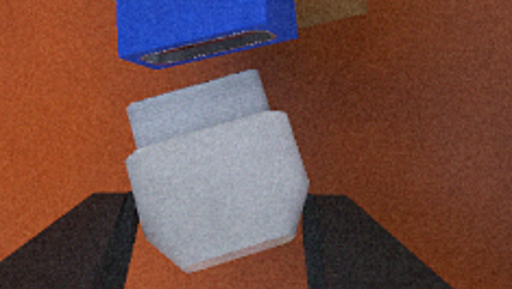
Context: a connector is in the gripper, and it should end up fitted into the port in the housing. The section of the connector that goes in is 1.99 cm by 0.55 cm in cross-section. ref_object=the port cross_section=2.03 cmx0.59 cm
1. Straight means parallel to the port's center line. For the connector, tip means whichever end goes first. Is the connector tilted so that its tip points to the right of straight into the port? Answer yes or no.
no
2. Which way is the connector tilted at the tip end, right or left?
Left
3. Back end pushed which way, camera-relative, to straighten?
Away from the camera.
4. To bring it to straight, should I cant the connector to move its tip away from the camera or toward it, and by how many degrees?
Tip toward the camera, 5°
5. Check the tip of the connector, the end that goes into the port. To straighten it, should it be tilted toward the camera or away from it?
Toward the camera
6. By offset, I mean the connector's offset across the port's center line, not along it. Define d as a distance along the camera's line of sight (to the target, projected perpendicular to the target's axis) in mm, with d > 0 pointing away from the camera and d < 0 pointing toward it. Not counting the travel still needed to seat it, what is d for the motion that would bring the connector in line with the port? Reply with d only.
-3.0
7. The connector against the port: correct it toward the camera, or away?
toward the camera
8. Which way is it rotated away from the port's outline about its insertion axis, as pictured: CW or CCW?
CW
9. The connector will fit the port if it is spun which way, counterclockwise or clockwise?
counterclockwise
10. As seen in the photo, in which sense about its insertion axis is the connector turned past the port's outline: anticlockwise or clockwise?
clockwise
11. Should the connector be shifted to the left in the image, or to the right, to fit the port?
It should be shifted to the right.
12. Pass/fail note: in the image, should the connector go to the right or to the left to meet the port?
To the right
